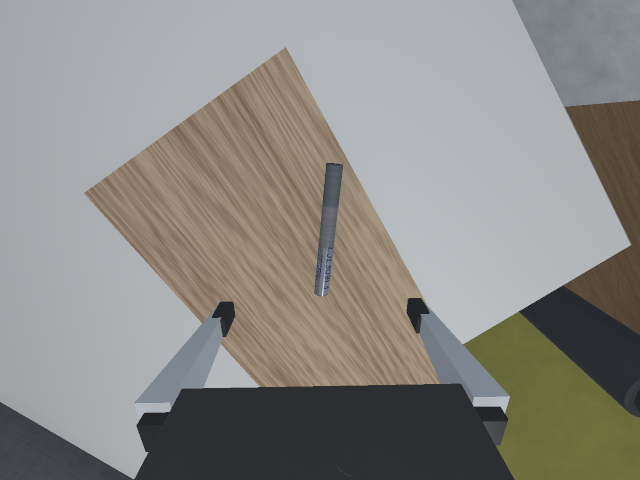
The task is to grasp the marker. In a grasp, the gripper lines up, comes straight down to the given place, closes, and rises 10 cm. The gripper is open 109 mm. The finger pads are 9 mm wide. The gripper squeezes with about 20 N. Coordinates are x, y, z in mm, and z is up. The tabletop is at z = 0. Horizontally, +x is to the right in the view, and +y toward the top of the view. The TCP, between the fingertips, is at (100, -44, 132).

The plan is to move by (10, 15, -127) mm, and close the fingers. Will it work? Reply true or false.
true
